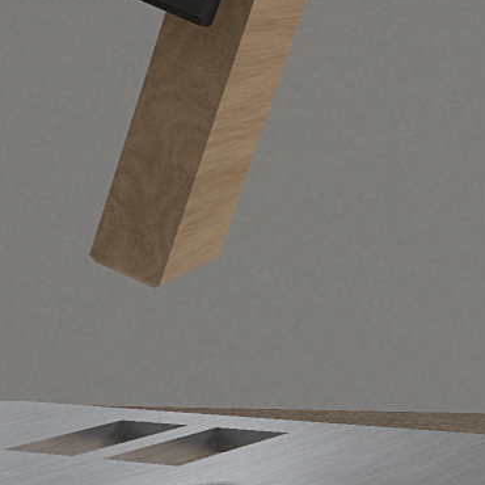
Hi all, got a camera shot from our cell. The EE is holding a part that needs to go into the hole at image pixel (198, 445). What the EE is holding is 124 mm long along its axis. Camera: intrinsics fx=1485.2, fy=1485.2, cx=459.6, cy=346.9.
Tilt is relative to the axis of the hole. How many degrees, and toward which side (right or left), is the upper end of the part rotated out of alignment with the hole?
20° to the right
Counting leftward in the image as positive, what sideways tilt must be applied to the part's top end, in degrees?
20°
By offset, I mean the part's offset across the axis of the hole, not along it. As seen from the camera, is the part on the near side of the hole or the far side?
far
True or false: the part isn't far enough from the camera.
False
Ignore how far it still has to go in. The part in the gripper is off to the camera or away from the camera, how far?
Away from the camera, 7.5 mm.
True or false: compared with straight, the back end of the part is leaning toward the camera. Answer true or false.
true
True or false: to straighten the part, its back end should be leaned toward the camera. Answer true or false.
false
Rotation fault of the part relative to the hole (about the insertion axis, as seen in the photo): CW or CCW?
CCW
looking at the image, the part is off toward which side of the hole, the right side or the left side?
the left side
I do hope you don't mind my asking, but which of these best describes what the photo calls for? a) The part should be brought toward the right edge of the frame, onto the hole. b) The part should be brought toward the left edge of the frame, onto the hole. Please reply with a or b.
a
